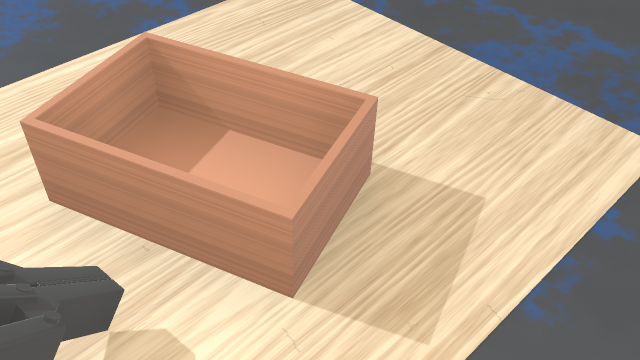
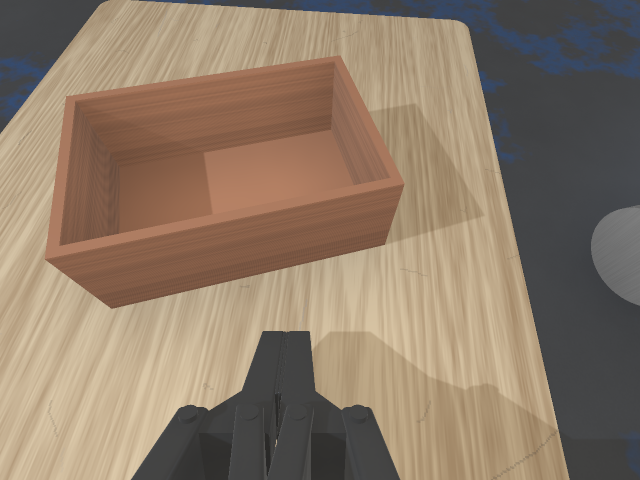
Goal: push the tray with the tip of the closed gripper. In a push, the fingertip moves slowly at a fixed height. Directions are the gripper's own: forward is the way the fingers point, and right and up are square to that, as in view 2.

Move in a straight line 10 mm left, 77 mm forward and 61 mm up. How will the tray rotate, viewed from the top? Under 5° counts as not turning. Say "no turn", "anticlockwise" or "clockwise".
anticlockwise
